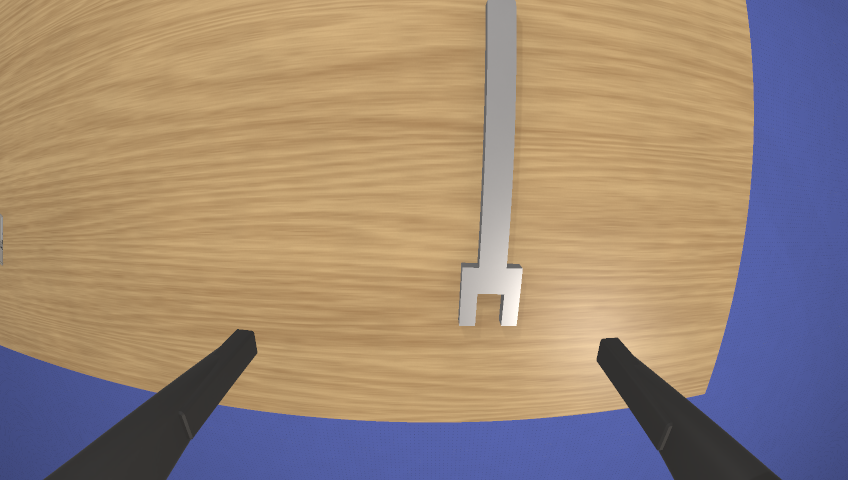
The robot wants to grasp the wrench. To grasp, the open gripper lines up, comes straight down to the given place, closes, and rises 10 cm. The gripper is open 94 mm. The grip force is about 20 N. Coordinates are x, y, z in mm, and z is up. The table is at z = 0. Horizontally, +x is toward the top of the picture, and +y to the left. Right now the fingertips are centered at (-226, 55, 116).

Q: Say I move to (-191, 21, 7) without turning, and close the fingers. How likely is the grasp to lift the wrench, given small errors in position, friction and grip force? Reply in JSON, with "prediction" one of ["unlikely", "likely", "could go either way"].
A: {"prediction": "could go either way"}

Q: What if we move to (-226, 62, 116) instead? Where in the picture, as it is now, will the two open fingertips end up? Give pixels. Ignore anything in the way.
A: (234, 340) and (573, 351)

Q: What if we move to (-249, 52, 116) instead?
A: (279, 407) and (592, 411)

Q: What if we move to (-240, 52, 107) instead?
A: (284, 367) and (586, 373)
